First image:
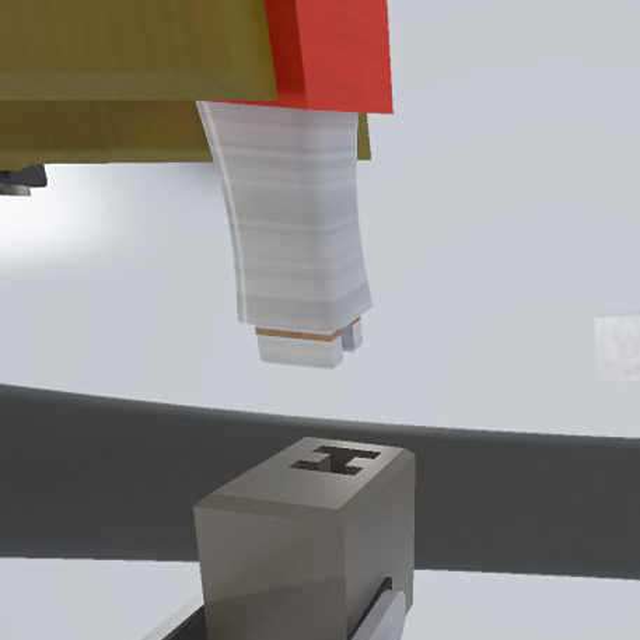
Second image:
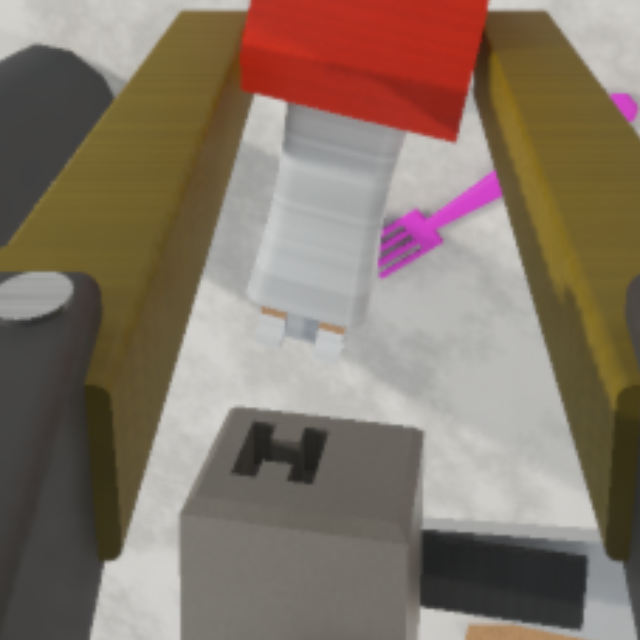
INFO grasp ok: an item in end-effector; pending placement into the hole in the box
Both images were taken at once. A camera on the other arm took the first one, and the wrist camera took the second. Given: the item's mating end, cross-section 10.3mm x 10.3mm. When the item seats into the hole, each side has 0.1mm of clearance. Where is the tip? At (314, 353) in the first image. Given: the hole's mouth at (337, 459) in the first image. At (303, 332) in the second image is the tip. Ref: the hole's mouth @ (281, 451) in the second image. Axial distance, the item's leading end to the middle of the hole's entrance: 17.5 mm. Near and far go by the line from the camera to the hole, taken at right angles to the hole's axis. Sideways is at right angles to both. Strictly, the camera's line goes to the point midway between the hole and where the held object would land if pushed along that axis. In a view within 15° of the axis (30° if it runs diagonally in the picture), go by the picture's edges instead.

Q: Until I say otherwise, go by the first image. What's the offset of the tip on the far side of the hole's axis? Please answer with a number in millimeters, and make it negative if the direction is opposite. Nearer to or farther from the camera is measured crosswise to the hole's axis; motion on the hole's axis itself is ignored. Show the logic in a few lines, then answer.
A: The first image: tip at (314, 353), hole at (337, 459)
The second image: tip at (303, 332), hole at (281, 451)
Let g be the gap along the axis, d the offset away from the first image's camera, and s the offset to the right in the first image
s ≈ -2.7 mm
In the first image it looks 15.6 mm out along the axis: 0.93 g + 0.36 d + 0.01 s = 15.6
In the second image it looks 2.6 mm across the axis (right is positive): -0.97 d - 0.23 s = 2.6
Solving: g = 17.6 mm, d = -2.0 mm
Answer: -2.0

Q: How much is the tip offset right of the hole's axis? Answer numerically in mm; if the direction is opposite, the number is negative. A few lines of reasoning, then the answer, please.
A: Tip at (314, 353), hole at (337, 459)
Gap along the axis ≈ 17.5 mm
Pushed straight in, it lands at (319, 465)
Its miss has a component of 18.4 px left
Scale that way ≈ 6.89 px/mm
Offset = 18.4 / 6.89 = 2.7 mm
Answer: -2.7

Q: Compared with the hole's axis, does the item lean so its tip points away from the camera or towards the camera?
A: away

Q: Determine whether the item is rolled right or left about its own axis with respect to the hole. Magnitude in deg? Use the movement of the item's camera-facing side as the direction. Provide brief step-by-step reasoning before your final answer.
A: Across its tip, its midline runs from (282, 350) to (347, 356)
Matched to the hole, that would run from (282, 350) to (347, 357)
So it's rolled about 2° right
Answer: right, 2°

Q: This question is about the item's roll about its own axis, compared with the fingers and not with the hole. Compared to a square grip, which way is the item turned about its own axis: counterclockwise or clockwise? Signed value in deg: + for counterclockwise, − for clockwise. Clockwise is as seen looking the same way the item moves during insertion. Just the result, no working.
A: -7

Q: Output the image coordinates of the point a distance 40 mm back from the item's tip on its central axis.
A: (271, 22)

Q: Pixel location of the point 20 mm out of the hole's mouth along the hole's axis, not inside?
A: (333, 334)

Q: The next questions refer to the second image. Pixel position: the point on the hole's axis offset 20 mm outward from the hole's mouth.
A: (282, 305)

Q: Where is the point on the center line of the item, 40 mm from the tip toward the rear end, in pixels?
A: (369, 24)

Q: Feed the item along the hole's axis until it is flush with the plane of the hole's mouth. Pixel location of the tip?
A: (302, 461)

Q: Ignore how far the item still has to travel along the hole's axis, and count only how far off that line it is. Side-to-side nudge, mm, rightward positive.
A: -2.7 mm
